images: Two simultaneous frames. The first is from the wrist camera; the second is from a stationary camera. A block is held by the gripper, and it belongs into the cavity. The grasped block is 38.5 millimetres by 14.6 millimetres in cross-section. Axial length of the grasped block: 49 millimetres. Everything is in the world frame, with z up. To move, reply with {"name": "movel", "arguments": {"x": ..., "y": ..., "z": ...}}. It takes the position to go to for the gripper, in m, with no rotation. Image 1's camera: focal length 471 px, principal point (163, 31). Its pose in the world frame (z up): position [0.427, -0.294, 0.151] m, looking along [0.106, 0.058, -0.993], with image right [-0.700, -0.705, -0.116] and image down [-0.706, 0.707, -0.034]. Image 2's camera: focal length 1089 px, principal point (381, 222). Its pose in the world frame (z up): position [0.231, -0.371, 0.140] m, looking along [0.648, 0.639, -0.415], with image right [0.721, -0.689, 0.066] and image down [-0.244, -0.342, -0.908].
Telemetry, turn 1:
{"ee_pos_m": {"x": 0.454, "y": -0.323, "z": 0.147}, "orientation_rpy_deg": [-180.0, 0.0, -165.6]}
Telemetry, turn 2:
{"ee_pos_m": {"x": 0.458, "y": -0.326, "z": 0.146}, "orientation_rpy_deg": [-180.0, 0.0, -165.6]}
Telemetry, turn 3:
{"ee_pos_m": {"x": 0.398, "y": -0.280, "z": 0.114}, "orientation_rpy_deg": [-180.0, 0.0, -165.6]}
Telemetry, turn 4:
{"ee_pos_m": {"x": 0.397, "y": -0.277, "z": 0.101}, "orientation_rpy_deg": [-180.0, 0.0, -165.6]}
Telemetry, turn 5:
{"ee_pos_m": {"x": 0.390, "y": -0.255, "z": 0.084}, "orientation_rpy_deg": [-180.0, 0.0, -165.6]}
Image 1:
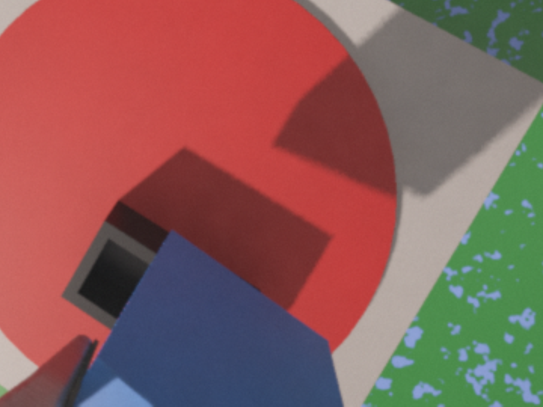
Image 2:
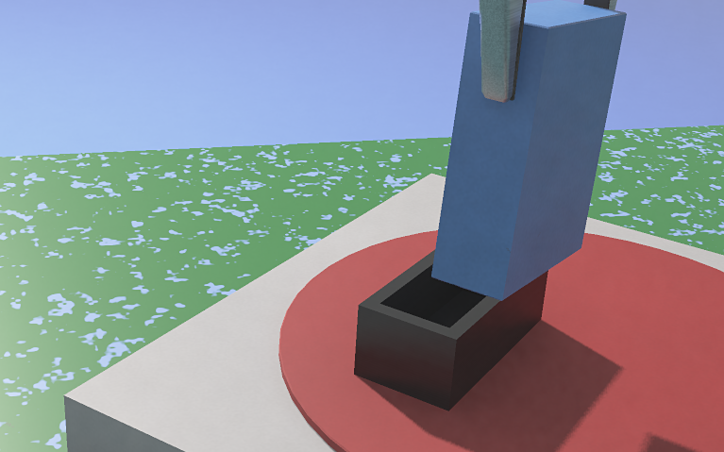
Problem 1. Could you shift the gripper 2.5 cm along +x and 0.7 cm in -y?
{"name": "movel", "arguments": {"x": 0.415, "y": -0.262, "z": 0.084}}
